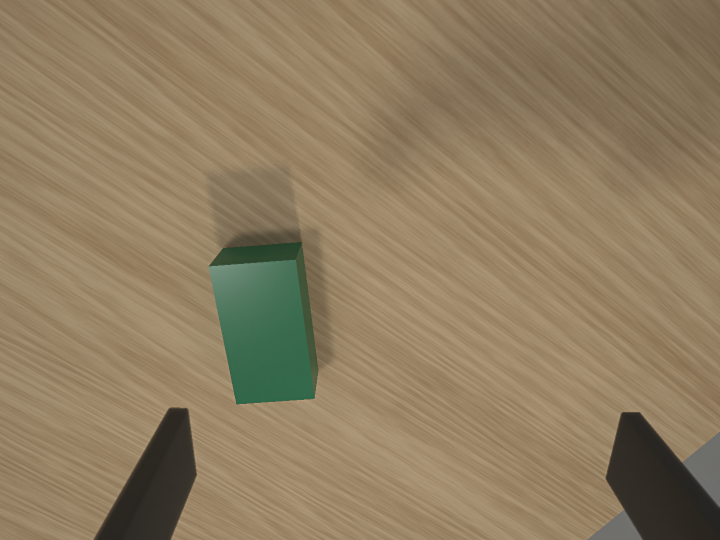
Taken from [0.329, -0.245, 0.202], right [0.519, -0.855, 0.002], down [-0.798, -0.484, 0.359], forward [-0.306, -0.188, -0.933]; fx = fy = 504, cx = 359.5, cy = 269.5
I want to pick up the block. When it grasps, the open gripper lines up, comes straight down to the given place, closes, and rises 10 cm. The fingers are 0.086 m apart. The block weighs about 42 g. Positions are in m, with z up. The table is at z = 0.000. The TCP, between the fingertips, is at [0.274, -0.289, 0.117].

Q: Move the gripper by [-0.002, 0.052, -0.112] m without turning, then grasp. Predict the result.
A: The fingers miss it, and close on air.
